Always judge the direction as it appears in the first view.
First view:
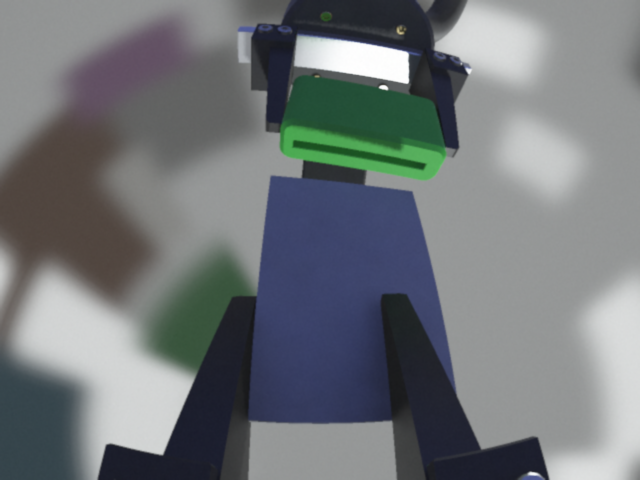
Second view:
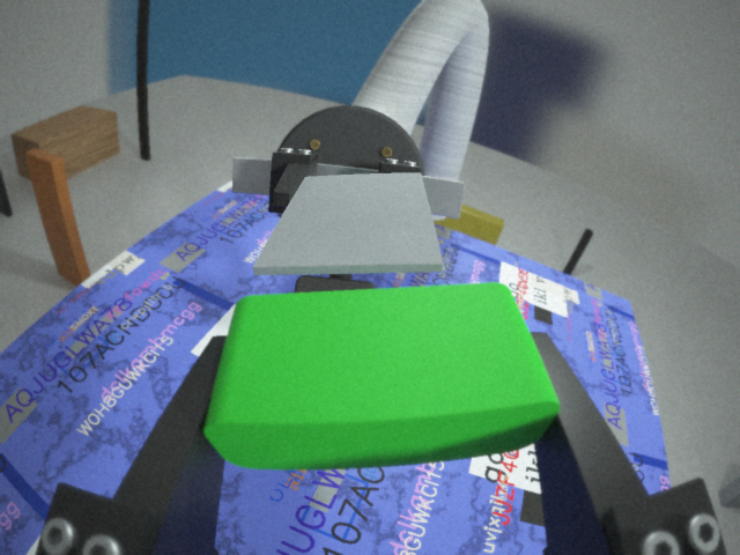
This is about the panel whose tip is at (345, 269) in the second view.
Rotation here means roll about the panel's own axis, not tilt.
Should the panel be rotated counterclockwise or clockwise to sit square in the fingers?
counterclockwise
